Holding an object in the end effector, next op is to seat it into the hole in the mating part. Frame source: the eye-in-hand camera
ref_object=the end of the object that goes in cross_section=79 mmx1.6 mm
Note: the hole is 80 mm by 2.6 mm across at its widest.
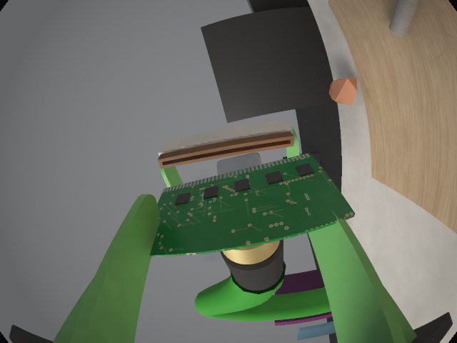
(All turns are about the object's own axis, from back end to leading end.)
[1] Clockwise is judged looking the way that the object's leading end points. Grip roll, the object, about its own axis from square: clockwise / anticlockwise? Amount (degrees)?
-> 16° anticlockwise
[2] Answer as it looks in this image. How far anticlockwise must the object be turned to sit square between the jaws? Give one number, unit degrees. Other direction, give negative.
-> -16
